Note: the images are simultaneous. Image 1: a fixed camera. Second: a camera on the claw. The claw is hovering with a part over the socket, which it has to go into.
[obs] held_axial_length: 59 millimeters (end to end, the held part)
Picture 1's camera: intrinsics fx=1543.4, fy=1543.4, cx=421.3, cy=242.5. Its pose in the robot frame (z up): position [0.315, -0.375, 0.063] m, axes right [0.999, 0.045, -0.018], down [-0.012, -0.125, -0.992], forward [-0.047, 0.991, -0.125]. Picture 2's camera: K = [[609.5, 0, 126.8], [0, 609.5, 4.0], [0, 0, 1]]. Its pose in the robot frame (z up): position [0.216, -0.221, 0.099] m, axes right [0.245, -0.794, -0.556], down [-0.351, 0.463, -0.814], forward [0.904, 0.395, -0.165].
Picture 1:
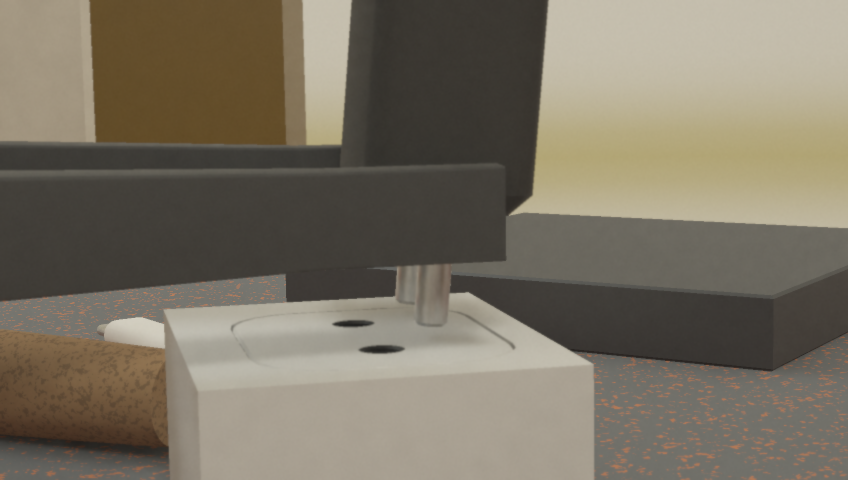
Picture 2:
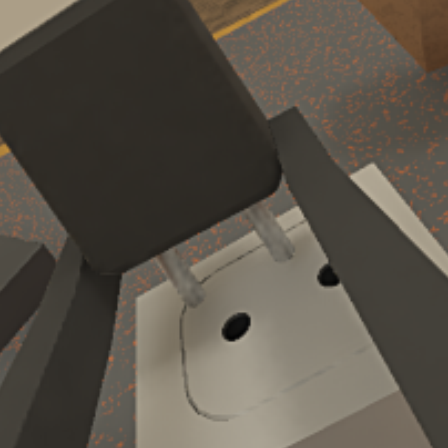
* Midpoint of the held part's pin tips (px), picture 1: [419, 313]
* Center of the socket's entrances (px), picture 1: [366, 335]
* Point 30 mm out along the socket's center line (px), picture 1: [361, 103]
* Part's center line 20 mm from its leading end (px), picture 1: [430, 165]
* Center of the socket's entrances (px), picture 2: [284, 300]
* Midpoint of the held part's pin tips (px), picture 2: [240, 278]
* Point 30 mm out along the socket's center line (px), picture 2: [188, 164]
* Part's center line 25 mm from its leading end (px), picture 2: [166, 168]
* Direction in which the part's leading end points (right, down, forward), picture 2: [0.55, 0.83, 0.07]
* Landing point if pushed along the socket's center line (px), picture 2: [245, 284]
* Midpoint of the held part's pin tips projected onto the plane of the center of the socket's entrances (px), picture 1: [420, 324]
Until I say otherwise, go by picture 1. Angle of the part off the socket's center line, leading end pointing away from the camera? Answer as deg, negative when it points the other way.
-1
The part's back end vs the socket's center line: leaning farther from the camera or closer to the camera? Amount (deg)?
1° farther
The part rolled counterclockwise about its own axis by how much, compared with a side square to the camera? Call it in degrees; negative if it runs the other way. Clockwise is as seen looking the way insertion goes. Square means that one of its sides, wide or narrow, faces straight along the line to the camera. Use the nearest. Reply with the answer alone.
9
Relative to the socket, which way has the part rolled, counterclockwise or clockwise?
Clockwise
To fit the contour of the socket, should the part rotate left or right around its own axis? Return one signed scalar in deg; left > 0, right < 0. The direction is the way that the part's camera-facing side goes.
-5
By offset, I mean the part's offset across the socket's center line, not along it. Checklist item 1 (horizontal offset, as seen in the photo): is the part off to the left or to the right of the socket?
Right
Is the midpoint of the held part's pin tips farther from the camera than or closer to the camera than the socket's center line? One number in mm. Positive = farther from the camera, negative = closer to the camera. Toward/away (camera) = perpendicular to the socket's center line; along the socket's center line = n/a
7.7
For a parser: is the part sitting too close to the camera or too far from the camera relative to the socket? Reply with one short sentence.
It is too far from the camera.
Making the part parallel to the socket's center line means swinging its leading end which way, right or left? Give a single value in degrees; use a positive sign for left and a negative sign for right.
-5
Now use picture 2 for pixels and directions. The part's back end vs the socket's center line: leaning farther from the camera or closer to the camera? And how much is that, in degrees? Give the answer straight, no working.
5° farther
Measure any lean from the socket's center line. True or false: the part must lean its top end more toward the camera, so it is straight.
True
